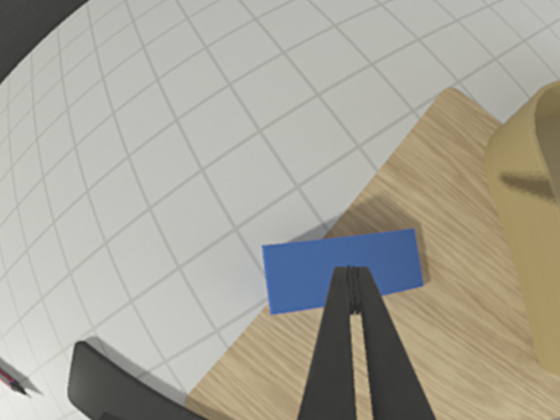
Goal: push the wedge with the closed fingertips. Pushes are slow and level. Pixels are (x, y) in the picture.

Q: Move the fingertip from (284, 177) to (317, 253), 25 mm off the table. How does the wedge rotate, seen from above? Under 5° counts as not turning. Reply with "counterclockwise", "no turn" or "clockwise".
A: no turn

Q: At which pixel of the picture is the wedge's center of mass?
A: (327, 272)

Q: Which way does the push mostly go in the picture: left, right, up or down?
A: down
